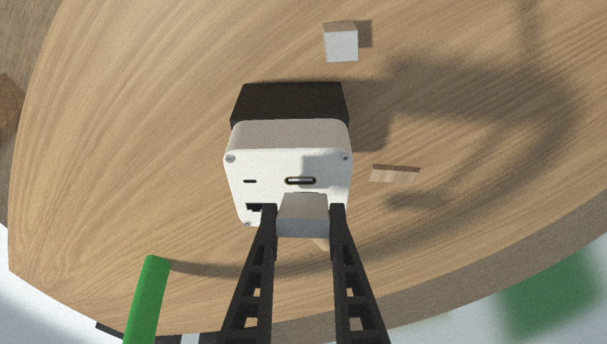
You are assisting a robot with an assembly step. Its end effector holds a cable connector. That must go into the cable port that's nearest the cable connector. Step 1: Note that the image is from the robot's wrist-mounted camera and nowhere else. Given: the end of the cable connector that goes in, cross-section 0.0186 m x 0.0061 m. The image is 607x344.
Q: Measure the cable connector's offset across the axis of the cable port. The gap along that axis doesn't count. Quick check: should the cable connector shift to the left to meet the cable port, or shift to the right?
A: It should shift to the left.
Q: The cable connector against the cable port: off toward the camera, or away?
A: away
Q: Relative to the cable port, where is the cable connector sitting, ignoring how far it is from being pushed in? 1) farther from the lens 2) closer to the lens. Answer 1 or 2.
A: 1
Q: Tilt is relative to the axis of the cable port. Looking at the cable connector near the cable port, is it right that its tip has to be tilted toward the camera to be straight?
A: Yes
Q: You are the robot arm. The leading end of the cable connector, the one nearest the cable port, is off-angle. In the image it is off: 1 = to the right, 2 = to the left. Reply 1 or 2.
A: 1
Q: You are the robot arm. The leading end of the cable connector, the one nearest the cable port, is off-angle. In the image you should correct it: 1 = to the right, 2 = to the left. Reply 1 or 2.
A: 2
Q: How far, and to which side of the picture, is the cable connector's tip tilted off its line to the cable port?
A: 2° to the right
